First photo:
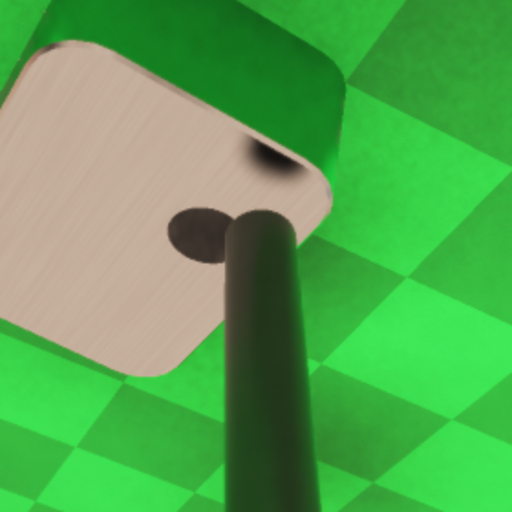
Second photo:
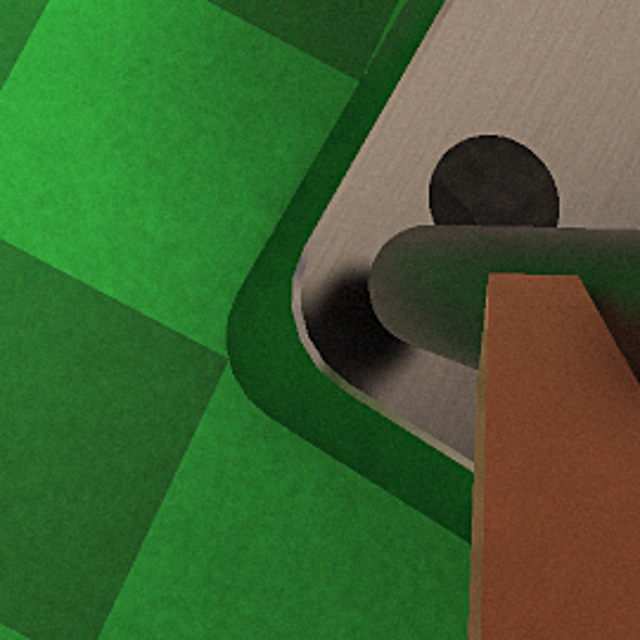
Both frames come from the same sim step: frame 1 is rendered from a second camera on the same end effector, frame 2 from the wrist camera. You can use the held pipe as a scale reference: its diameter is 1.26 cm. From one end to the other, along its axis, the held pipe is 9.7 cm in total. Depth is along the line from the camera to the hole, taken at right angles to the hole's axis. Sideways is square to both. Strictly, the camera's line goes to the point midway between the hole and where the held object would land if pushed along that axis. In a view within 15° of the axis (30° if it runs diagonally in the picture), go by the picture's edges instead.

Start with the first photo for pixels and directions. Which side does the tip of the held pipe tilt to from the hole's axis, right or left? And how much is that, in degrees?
left, 7°
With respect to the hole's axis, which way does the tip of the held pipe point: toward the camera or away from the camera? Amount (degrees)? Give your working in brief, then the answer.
If it were straight, the held pipe would be seen about 46° from end-on
It's seen about 34° from end-on
Its back end leans 46 - 34 = 12° toward the camera, so its tip points away from the camera
Answer: away, 12°
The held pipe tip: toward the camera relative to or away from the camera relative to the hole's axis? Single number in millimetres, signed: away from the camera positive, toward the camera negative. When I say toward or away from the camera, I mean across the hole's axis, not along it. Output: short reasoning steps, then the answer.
The first photo: tip at (260, 239), hole at (206, 236)
The second photo: tip at (429, 285), hole at (494, 201)
Let g be the gap along the axis, d the offset away from the first photo's camera, and s the offset to the right in the first photo
s ≈ 9.8 mm
In the first photo it looks -1.6 mm out along the axis: 0.73 g + 0.69 d - 0.02 s = -1.6
In the second photo it looks 4.3 mm across the axis (down is positive): -0.79 d - 0.62 s = 4.3
Solving: g = 10.5 mm, d = -13.1 mm
Answer: -13.1
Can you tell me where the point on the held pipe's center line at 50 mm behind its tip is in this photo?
(269, 443)
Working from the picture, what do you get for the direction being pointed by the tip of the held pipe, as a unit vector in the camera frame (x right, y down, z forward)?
[-0.01, -0.60, 0.80]
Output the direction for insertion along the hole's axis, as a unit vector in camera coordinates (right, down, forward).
[0.14, -0.74, 0.66]
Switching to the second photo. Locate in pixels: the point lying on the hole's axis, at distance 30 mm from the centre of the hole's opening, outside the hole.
(608, 137)
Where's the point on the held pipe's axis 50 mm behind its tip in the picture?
(550, 310)
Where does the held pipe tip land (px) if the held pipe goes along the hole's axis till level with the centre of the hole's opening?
(397, 301)
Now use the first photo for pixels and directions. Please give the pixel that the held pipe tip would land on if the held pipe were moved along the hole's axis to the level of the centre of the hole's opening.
(268, 198)
